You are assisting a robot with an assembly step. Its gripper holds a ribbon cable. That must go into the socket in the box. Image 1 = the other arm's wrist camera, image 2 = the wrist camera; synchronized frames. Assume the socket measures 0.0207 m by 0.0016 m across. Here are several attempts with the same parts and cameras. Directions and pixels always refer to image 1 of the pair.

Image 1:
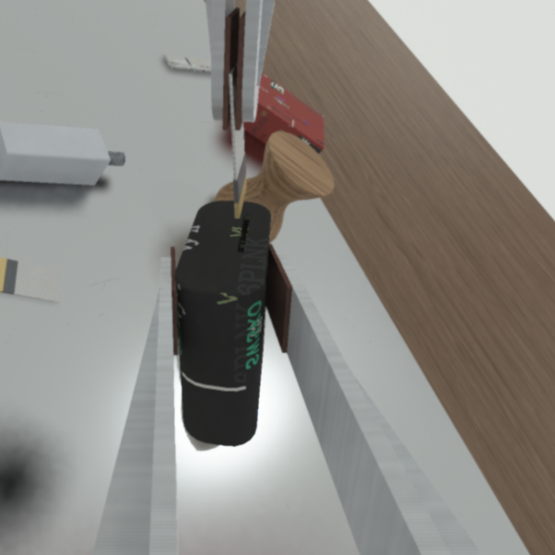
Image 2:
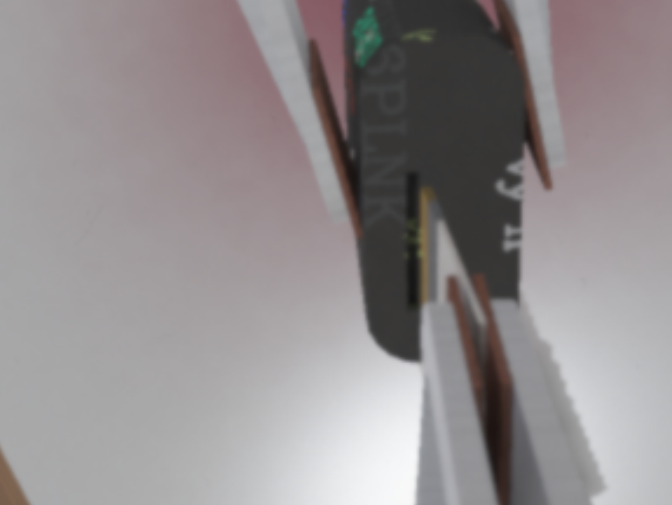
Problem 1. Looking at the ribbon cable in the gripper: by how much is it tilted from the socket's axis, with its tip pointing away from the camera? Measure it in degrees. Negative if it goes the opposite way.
-3
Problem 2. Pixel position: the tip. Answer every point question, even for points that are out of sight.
[241, 201]

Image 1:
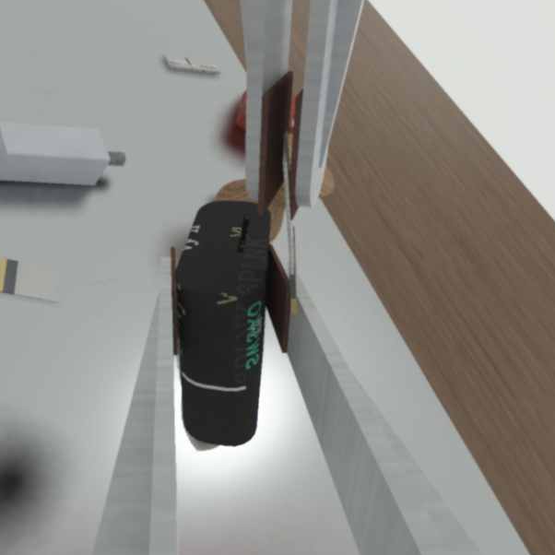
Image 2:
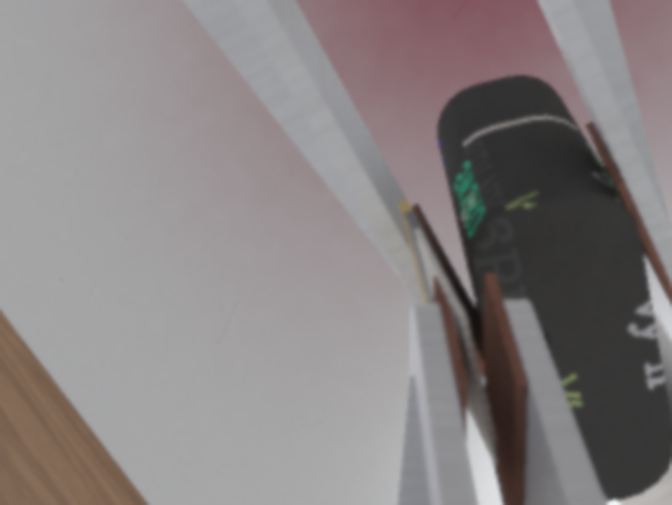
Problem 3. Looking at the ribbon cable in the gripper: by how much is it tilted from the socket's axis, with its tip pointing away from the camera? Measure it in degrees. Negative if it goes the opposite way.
0
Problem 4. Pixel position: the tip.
[294, 285]
